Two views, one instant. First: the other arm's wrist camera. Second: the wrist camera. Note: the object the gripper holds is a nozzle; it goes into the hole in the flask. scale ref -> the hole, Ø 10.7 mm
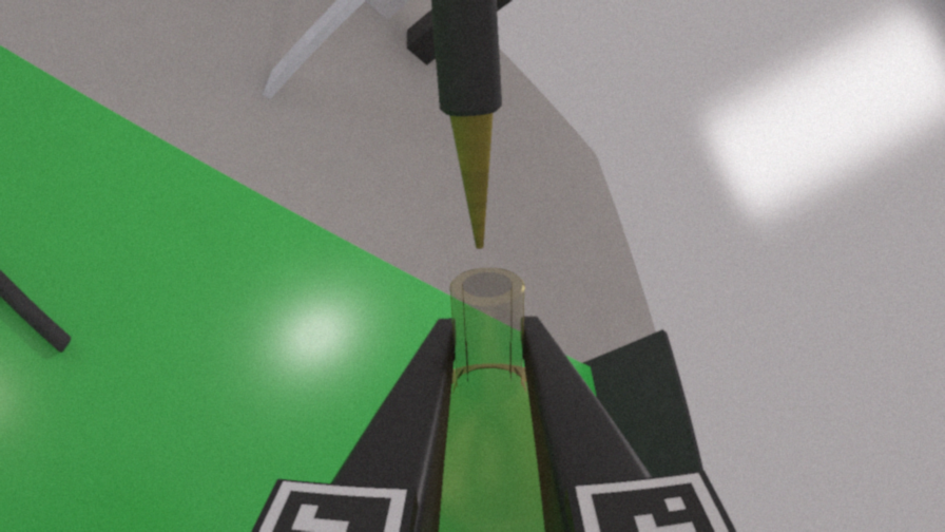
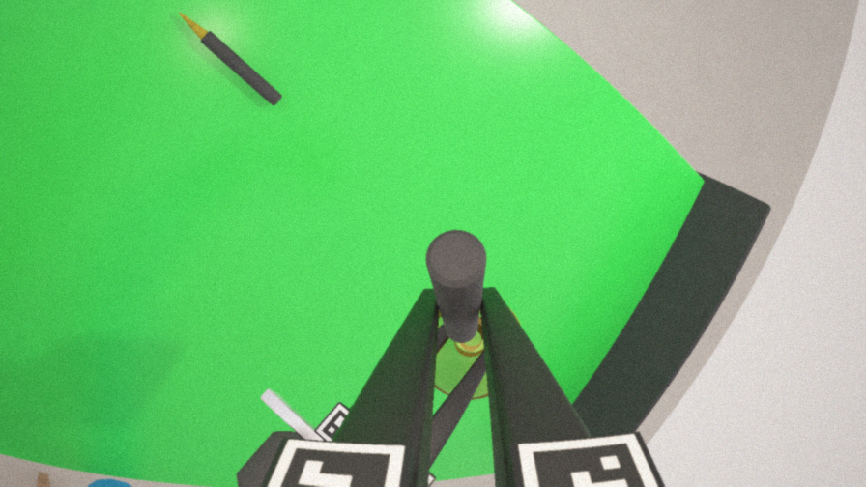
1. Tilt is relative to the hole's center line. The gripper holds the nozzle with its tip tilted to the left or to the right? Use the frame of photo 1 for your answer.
The tip is tilted to the right.
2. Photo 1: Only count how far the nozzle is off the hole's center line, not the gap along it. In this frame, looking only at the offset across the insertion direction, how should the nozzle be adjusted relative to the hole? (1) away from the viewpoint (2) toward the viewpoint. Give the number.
1
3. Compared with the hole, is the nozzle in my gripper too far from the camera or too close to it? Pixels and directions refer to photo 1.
It's too close to the camera.
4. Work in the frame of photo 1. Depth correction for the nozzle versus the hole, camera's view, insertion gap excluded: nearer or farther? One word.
farther
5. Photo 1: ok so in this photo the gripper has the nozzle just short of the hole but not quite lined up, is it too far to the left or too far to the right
too far to the left
